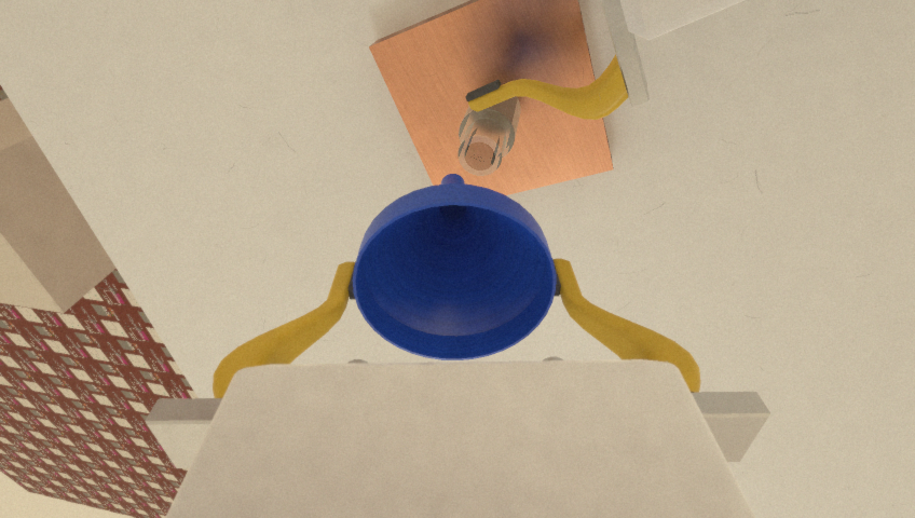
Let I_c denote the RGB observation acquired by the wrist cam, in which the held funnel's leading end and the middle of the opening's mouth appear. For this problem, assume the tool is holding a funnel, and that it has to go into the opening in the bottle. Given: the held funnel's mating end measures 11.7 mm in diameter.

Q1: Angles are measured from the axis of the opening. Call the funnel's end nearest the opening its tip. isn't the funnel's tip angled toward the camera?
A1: no
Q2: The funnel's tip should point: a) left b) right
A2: b
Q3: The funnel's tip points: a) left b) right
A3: a
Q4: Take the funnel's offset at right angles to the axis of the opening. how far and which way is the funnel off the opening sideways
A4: 6.3 mm left
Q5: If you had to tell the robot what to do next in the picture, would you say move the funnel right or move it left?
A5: I'd say move it right.
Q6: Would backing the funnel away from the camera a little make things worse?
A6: Yes
